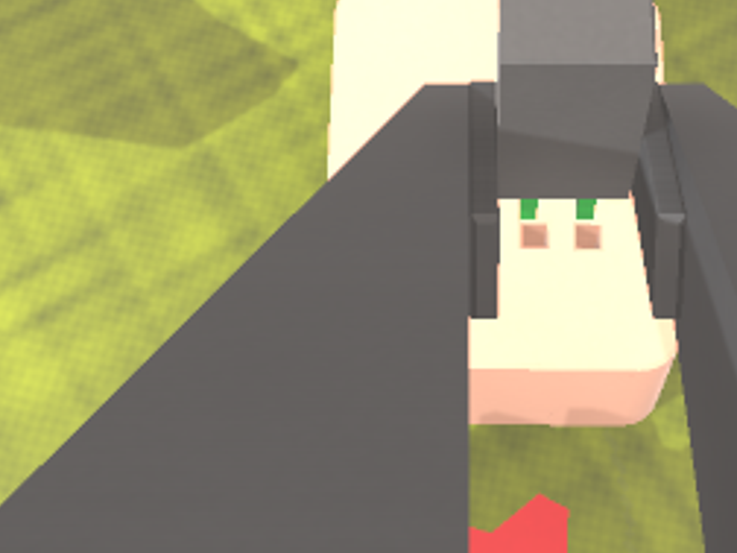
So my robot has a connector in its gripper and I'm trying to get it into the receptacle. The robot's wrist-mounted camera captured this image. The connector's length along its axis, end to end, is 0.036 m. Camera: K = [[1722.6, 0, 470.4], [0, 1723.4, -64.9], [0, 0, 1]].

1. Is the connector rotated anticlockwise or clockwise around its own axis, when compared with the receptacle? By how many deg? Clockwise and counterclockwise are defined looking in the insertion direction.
0 deg

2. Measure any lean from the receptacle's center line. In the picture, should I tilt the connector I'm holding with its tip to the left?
Yes

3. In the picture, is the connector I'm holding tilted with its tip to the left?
No

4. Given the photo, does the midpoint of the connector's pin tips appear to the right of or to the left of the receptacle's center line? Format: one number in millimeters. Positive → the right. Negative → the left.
-1

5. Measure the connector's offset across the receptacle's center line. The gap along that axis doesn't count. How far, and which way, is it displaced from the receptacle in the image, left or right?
1 mm left

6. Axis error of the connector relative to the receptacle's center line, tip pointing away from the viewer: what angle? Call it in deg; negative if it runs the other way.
3

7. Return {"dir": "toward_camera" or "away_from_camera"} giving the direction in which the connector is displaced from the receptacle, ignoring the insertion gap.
{"dir": "toward_camera"}

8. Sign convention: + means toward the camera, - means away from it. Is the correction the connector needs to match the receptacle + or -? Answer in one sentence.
The correction is -.

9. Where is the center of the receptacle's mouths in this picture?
[562, 234]

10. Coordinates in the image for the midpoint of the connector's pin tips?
[556, 211]

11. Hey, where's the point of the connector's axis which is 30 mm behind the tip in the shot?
[573, 63]

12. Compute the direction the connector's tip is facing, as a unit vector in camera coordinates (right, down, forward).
[0.00, 0.51, 0.86]

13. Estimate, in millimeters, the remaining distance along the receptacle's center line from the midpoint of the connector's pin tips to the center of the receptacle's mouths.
9 mm

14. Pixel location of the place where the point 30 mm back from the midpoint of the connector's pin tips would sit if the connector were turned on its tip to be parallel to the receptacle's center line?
[589, 45]

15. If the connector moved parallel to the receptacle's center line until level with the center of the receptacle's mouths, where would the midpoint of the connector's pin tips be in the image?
[547, 253]
